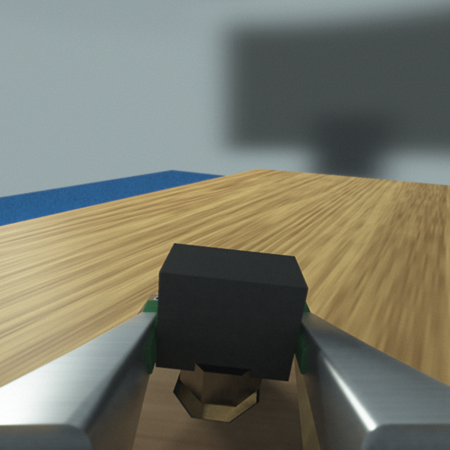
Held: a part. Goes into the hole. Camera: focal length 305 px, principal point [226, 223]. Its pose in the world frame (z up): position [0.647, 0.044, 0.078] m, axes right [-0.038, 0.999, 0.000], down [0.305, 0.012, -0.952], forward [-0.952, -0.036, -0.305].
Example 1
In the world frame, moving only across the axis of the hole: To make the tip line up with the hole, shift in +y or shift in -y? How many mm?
-y, 0.8 mm
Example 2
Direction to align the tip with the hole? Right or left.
left
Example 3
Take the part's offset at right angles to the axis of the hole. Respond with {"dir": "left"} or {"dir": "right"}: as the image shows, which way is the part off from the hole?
{"dir": "right"}
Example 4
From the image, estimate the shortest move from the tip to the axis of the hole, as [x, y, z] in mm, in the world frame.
[0.6, -0.8, 0.0]
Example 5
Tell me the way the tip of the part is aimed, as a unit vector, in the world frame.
[-0.01, -0.10, -0.99]
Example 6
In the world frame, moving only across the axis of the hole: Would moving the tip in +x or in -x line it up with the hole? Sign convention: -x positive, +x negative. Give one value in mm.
-0.6
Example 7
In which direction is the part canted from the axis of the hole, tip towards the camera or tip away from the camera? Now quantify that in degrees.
away, 1.1 degrees
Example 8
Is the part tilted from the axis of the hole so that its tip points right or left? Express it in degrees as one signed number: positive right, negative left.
-5.9
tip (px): [220, 373]
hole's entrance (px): [218, 382]
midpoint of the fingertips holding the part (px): [226, 311]
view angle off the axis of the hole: 44.8 degrees
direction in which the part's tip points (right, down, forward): [-0.10, 0.94, 0.32]
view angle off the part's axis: 45.4 degrees
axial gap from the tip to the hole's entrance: 3.3 mm
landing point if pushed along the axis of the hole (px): [220, 381]
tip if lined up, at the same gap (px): [218, 374]
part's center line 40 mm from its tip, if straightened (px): [219, 265]
